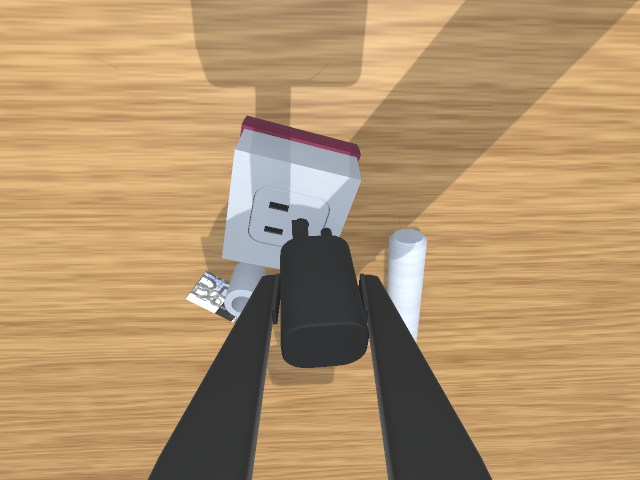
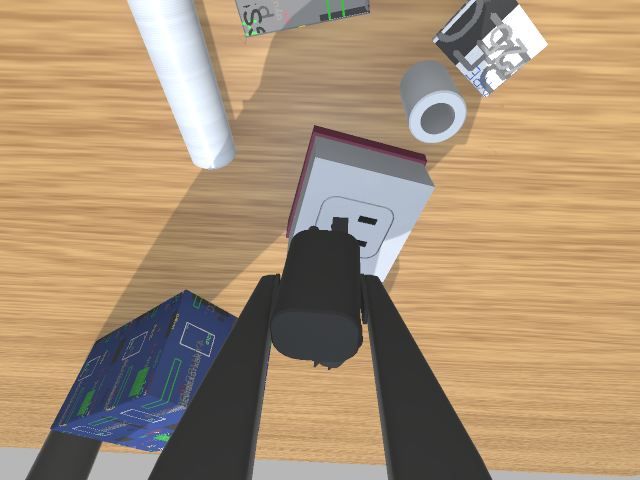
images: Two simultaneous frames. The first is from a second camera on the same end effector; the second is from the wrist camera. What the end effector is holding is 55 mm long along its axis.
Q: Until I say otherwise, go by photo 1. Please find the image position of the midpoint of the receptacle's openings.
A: (288, 221)
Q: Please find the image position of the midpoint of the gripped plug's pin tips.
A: (312, 232)
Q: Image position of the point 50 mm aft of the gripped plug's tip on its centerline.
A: (323, 333)
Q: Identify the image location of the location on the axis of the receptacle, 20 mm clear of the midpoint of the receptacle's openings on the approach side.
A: (284, 252)
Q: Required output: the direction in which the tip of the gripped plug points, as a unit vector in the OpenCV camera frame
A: [-0.09, -0.65, 0.76]
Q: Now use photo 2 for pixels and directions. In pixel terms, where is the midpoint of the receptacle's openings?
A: (351, 229)
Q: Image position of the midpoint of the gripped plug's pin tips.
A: (327, 230)
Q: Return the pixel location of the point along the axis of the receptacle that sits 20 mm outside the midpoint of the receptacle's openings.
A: (355, 260)
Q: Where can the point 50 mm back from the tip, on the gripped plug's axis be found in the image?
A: (316, 325)
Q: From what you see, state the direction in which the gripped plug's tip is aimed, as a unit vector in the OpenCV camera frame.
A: [0.09, -0.60, 0.80]
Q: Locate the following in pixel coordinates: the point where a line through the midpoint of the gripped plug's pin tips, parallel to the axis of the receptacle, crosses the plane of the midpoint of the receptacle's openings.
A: (327, 224)
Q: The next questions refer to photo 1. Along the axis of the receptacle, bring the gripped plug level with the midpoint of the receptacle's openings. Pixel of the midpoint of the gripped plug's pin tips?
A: (312, 226)
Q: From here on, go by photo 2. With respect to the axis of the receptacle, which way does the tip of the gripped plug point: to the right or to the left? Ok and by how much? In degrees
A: Right, 4.9 deg
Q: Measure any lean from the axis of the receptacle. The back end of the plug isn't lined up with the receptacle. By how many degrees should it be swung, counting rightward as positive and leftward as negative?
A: +4.9°
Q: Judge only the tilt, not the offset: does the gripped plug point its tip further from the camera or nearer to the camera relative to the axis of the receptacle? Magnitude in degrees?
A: Further, 2.5 deg
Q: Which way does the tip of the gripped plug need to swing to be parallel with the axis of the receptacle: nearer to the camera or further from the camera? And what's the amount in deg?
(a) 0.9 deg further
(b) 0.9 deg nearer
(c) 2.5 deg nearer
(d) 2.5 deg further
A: c
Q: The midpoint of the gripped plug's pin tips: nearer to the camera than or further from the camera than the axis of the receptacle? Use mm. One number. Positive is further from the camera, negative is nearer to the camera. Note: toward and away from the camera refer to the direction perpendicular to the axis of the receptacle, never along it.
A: -3.6
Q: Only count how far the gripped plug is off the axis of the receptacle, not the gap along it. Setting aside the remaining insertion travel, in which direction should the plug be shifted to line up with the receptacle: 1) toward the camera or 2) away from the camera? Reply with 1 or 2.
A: 2
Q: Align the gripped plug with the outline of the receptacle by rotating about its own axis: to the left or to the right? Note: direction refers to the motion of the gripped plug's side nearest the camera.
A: Right
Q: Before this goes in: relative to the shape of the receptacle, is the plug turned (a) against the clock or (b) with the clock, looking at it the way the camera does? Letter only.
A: a
